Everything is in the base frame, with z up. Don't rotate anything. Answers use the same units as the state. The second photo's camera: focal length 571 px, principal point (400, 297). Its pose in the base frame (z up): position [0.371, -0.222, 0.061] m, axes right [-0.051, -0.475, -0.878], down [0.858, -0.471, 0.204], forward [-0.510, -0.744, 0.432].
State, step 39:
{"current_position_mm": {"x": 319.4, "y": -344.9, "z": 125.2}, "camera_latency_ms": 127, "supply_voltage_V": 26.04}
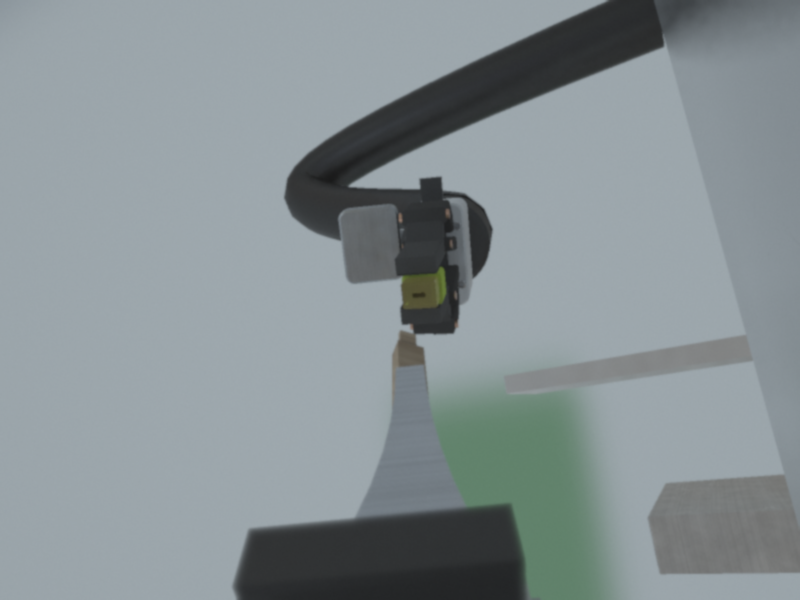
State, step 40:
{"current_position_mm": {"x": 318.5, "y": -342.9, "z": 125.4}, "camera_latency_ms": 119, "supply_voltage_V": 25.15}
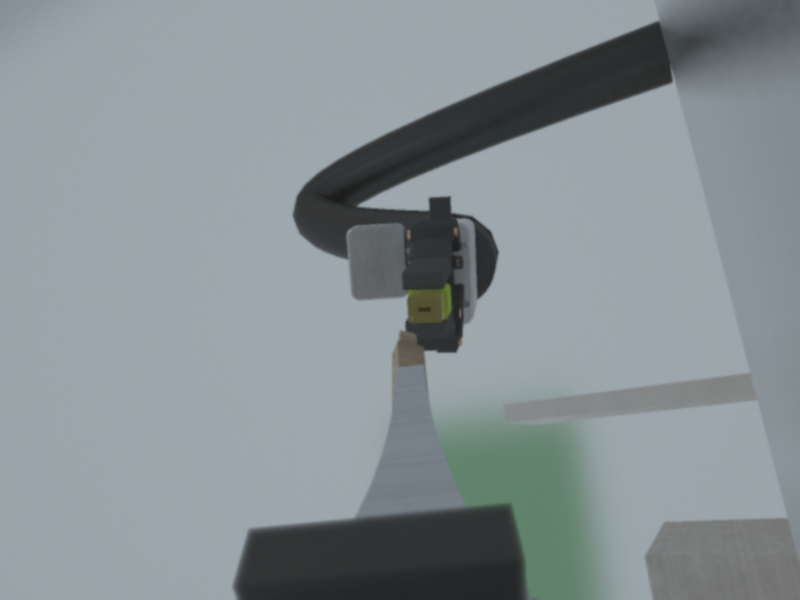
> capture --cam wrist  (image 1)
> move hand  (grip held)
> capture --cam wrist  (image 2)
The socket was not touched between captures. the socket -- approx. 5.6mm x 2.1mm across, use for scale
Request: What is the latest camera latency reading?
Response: 119 ms
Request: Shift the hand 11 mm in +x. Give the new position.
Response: {"x": 329.5, "y": -342.9, "z": 125.4}
